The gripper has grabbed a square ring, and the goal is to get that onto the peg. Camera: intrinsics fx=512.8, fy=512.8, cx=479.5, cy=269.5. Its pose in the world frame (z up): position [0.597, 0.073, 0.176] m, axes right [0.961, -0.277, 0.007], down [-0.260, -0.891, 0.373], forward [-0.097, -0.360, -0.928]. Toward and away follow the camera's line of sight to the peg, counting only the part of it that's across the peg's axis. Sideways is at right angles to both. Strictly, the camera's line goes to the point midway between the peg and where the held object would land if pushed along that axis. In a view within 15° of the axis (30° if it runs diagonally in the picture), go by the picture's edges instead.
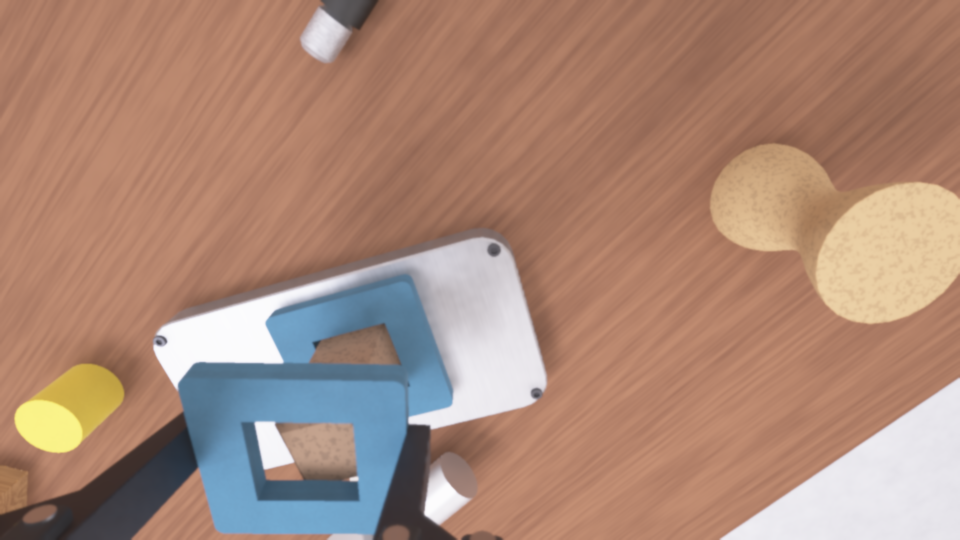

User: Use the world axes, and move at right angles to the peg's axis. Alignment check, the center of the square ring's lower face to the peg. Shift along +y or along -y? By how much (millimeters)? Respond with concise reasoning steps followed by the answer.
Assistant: Move right ≈ 5.4 mm, along [0.77, -0.64, 0.00]
Move to the far side ≈ 3.3 mm, along [-0.64, -0.77, 0.00]
y: 5.4 × -0.64 + 3.3 × -0.77 = -6.0 mm
So: -y, 6.0 mm

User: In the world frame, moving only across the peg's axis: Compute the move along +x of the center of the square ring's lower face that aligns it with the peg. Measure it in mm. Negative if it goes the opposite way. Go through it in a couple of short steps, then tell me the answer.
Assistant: Move right ≈ 5.4 mm, along [0.77, -0.64, 0.00]
Move to the far side ≈ 3.3 mm, along [-0.64, -0.77, 0.00]
x: 5.4 × 0.77 + 3.3 × -0.64 = 2.0 mm
So: 2.0

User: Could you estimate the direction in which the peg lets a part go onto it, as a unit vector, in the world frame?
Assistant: [0.00, 0.00, -1.00]

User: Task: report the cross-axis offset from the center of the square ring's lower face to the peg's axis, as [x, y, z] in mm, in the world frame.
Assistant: [2.0, -6.0, 0.0]

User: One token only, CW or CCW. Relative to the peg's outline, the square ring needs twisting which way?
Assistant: CCW

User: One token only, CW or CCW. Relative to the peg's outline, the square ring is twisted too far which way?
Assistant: CW

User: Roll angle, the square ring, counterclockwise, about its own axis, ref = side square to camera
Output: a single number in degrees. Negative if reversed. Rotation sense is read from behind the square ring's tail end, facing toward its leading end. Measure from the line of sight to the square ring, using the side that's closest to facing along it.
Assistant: 21

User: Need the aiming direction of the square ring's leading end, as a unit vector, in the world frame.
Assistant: [0.00, 0.07, -1.00]

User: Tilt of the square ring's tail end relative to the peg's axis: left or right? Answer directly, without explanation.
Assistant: Right

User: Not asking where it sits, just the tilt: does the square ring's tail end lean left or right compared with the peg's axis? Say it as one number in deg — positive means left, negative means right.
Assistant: -2

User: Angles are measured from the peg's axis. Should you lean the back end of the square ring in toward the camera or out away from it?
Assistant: toward

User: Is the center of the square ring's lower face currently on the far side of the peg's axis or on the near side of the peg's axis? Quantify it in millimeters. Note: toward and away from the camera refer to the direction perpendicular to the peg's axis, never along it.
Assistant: Near side, 3.3 mm

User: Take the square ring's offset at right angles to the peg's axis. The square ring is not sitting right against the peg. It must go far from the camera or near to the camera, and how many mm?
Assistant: Far from the camera, by 3.3 mm.

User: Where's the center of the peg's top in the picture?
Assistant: [328, 453]

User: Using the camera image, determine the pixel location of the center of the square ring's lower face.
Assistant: [310, 443]

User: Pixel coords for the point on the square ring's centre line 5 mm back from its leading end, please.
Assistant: [305, 457]

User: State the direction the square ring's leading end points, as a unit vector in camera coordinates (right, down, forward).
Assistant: [-0.02, -0.43, 0.90]

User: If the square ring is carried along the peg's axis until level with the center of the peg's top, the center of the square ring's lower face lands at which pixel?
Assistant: [313, 437]
